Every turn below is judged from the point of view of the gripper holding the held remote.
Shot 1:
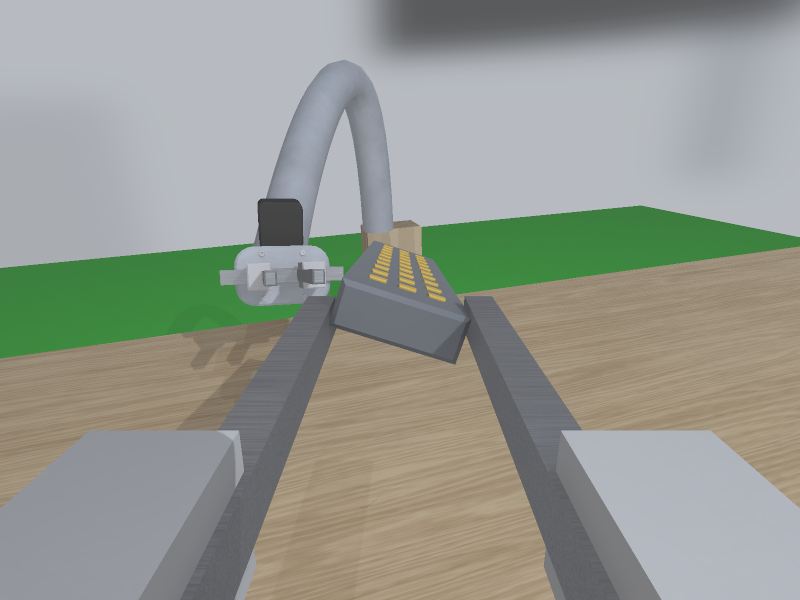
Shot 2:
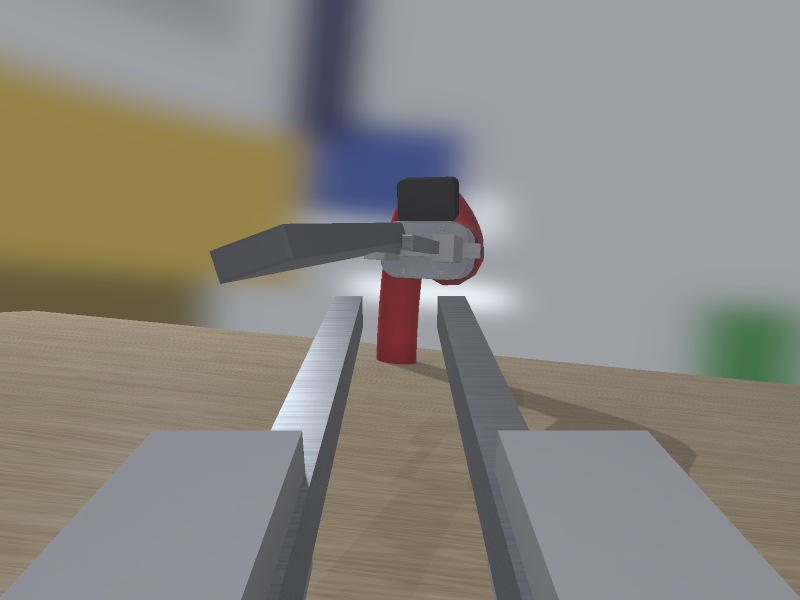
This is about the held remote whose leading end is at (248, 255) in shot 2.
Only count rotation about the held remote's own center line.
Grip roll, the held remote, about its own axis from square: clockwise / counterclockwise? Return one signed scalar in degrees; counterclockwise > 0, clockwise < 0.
-18

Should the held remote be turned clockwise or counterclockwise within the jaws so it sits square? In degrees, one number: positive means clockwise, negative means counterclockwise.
-18

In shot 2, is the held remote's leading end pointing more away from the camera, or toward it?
Toward
